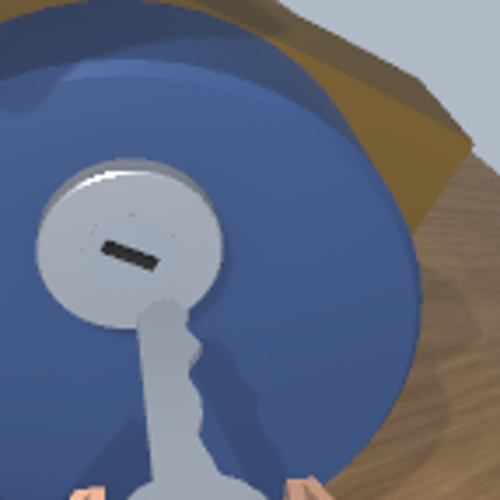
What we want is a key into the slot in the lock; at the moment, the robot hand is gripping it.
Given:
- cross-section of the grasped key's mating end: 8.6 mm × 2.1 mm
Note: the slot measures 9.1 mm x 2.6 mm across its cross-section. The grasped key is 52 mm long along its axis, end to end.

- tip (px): (164, 304)
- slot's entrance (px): (130, 255)
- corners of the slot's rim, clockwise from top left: (106, 238), (160, 258), (153, 271), (99, 252)
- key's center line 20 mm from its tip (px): (179, 408)
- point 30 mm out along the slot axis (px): (140, 381)
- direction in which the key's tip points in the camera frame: [-0.07, -0.72, 0.69]
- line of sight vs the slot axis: 32°
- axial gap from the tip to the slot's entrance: 10.7 mm
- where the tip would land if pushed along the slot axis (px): (159, 265)
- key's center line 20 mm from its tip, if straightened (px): (176, 395)
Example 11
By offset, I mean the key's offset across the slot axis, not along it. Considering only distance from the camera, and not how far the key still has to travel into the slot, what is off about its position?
It is too far from the camera
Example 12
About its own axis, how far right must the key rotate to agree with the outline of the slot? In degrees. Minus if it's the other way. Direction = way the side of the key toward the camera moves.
27
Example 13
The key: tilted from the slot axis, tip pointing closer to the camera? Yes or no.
yes
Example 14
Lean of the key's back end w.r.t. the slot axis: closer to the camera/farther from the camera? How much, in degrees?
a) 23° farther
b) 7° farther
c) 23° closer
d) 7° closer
b
